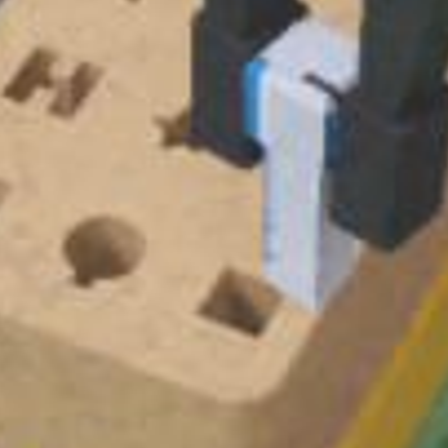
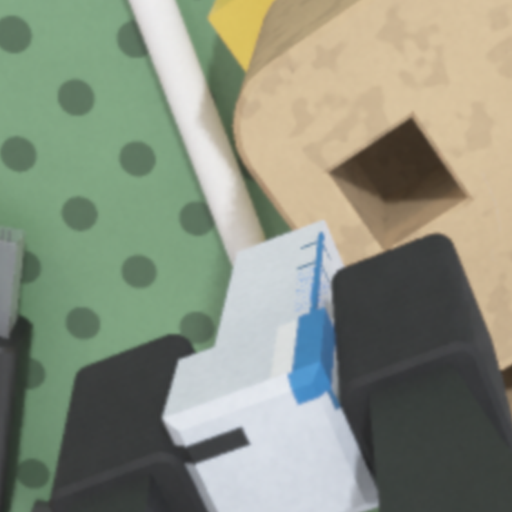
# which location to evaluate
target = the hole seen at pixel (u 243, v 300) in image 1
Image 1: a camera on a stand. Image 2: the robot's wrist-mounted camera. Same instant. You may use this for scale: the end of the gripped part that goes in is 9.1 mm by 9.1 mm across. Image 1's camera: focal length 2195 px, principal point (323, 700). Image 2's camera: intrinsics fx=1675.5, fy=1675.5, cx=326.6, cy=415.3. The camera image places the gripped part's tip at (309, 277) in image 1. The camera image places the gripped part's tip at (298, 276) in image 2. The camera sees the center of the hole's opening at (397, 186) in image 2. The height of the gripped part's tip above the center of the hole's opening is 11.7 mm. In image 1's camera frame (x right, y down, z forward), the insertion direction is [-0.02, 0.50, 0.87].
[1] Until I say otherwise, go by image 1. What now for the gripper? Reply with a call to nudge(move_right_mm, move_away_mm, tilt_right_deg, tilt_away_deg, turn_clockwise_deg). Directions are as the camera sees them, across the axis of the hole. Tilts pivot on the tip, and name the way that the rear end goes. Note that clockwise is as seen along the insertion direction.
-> nudge(-9.6, 5.6, 0, 0, -13)
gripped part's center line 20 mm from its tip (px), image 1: (312, 178)
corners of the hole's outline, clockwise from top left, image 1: (227, 264), (289, 288), (259, 336), (196, 312)
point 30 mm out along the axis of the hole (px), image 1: (241, 156)
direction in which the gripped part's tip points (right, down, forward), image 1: [-0.02, 0.50, 0.87]
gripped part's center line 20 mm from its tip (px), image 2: (288, 356)
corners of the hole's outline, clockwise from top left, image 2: (327, 174), (411, 117), (467, 199), (384, 253)
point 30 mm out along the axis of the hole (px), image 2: (400, 289)
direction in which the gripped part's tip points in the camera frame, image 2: [0.03, -0.42, 0.91]
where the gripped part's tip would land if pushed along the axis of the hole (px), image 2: (303, 237)
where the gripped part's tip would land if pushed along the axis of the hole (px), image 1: (308, 330)
